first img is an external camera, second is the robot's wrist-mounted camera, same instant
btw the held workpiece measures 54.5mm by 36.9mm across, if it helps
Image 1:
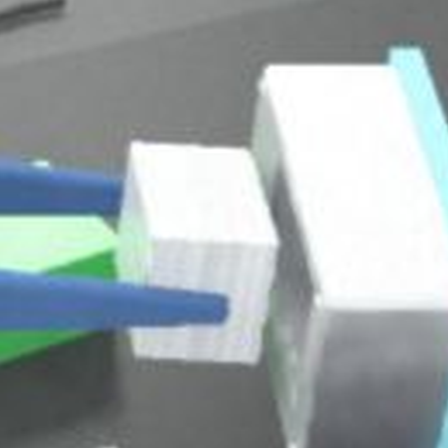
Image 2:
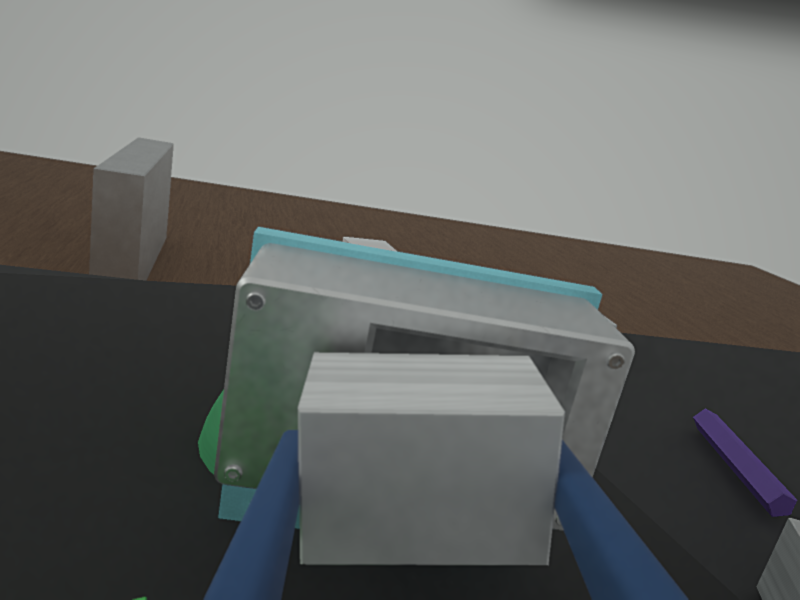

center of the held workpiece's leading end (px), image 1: (253, 254)
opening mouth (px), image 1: (286, 279)
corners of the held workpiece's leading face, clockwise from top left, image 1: (249, 153), (278, 244), (257, 360), (230, 263)
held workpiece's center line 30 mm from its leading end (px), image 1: (145, 248)
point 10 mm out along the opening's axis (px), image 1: (249, 279)
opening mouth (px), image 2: (463, 410)
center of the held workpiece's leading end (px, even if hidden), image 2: (419, 420)
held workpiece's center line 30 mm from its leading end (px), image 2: (427, 482)
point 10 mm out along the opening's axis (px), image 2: (468, 429)
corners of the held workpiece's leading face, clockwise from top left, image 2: (316, 354), (525, 357), (515, 481), (317, 479)
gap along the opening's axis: 7 mm
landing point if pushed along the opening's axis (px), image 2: (417, 407)
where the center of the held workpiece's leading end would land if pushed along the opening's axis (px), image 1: (278, 254)
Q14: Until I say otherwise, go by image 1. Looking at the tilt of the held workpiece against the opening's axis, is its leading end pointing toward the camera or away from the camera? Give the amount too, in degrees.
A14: away, 0.8°
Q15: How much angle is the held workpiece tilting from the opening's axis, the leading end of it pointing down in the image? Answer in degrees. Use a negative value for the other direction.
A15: 3.5
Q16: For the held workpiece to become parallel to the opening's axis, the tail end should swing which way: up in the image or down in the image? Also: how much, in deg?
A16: down, 3.5°
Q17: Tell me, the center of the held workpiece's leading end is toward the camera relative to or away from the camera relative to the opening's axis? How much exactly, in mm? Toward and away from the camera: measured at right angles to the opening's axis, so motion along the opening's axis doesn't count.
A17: away, 11 mm
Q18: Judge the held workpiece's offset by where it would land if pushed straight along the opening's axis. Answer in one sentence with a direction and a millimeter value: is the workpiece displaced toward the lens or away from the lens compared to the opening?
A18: It is displaced 11 mm away from the lens.
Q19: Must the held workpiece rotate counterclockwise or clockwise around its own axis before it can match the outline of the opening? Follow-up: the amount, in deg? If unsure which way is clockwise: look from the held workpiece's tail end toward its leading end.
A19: clockwise, 9.3°
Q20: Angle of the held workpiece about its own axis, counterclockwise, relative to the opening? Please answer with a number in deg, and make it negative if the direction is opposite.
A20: 9.3
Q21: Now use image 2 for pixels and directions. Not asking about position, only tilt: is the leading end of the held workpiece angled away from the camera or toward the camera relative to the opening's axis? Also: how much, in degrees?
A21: away, 3.6°
